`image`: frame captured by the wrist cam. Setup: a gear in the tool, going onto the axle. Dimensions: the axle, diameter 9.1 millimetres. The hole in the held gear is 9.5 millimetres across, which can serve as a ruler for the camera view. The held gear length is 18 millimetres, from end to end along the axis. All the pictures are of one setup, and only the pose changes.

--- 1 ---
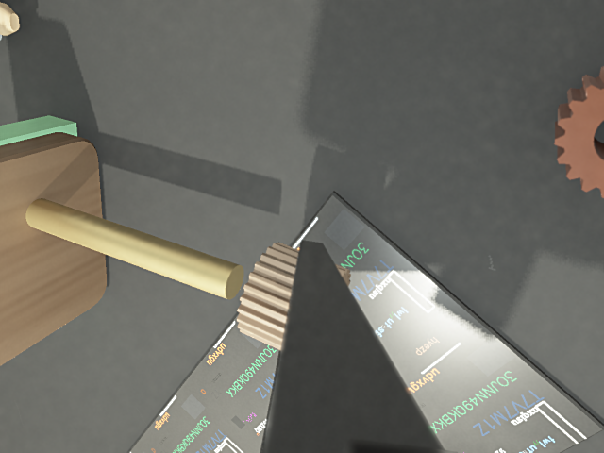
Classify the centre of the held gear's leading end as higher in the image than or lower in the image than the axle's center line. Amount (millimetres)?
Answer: higher, 1.0 mm
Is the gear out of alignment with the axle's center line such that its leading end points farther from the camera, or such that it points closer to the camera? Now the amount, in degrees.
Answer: closer, 3°
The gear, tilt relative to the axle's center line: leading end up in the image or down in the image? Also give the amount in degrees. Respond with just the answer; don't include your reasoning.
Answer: up, 3°
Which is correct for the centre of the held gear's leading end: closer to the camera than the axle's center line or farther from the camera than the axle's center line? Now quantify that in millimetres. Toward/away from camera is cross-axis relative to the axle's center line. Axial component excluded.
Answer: closer, 3.0 mm
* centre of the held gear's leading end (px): [262, 287]

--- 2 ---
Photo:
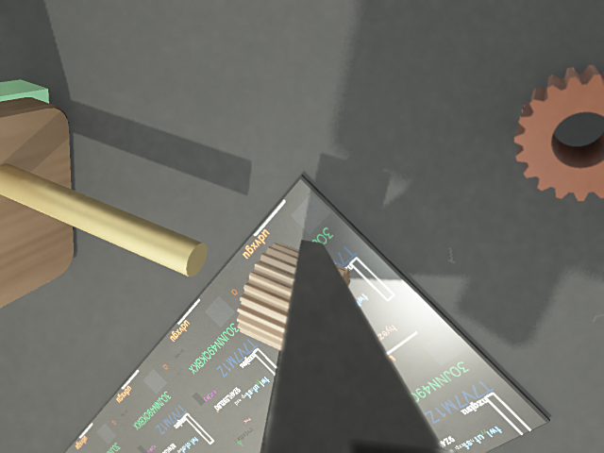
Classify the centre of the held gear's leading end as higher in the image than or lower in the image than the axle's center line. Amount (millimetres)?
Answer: 0.0 mm
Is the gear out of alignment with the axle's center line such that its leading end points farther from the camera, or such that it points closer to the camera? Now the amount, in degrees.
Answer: 0°
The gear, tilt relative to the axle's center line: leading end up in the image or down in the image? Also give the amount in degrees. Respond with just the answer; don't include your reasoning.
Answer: 0°
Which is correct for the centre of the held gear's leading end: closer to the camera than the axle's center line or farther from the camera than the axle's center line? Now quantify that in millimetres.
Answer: 0.0 mm
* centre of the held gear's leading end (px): [262, 287]

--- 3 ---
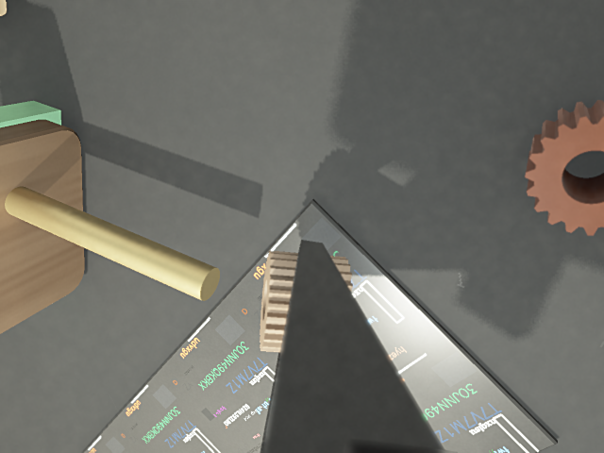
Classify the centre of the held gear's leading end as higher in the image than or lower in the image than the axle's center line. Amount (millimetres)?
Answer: higher, 1.8 mm
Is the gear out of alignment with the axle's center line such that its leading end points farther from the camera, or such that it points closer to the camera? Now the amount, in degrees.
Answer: closer, 22°
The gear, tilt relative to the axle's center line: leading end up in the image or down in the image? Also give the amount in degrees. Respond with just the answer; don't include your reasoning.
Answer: down, 19°
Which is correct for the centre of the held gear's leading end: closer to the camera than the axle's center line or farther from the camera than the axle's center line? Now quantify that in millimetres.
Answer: closer, 7.1 mm
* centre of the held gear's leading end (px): [264, 300]

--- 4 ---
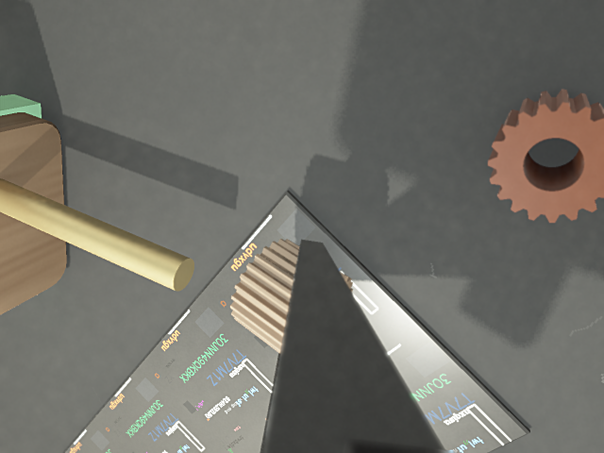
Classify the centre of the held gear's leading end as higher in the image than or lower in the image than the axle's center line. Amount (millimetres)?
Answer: higher, 6.5 mm
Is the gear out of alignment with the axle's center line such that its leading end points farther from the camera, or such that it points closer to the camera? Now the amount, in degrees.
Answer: farther, 8°
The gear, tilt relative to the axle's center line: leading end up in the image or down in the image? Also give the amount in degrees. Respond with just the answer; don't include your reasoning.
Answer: up, 11°
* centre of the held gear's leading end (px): [264, 280]

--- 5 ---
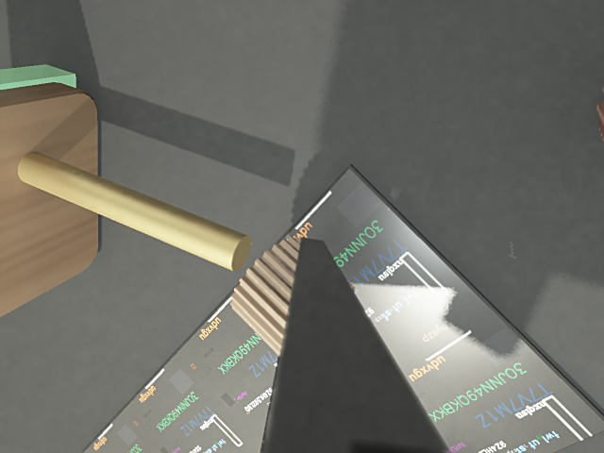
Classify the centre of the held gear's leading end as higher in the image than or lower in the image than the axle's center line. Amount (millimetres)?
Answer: lower, 2.1 mm
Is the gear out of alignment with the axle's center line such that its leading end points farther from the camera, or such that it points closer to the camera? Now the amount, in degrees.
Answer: farther, 2°
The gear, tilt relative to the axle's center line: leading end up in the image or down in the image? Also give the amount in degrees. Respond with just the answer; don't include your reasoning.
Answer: up, 20°
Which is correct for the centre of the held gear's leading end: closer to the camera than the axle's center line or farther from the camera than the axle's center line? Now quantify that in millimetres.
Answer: farther, 4.6 mm
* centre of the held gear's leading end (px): [267, 273]

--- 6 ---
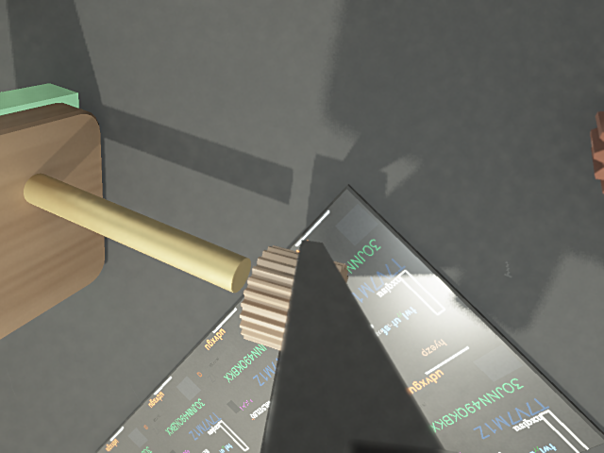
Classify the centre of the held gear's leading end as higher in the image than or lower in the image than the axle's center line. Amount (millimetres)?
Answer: lower, 1.8 mm
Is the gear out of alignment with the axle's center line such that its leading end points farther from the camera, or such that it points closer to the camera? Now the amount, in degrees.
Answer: 0°
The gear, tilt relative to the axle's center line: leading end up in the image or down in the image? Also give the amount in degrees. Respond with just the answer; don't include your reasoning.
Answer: down, 7°
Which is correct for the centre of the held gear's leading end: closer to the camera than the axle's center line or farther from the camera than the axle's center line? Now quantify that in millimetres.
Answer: farther, 1.3 mm
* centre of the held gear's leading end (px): [261, 292]

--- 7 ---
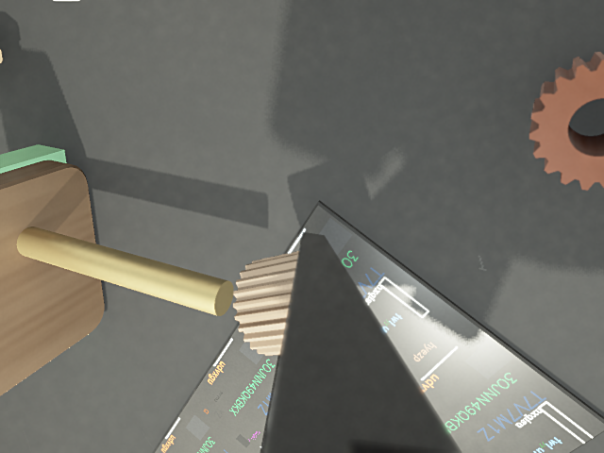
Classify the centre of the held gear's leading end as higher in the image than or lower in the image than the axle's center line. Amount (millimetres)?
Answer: higher, 0.8 mm
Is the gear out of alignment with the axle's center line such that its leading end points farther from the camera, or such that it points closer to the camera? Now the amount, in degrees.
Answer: farther, 18°
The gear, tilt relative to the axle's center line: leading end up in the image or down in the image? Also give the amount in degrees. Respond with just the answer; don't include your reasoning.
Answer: down, 19°
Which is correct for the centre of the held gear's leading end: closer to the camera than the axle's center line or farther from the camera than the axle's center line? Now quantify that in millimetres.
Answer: farther, 1.3 mm
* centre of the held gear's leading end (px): [264, 306]

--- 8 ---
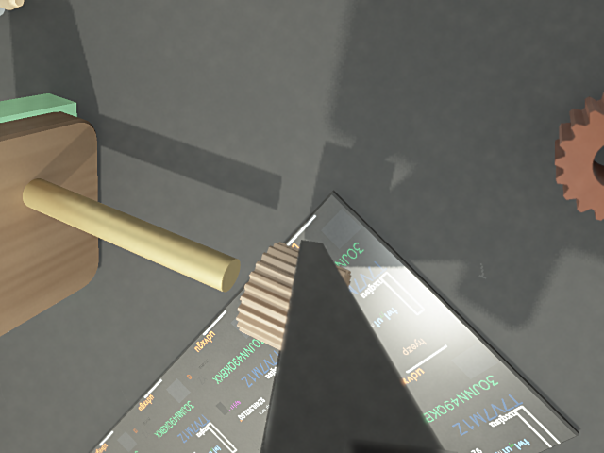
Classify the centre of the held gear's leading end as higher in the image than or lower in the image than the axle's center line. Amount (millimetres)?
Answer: higher, 0.5 mm
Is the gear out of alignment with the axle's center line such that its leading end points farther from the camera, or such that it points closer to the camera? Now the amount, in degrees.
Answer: closer, 1°
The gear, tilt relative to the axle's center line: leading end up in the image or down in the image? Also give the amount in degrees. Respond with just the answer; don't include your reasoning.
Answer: up, 1°
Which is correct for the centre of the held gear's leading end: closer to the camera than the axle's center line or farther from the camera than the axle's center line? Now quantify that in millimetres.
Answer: closer, 4.5 mm
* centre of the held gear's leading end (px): [262, 286]
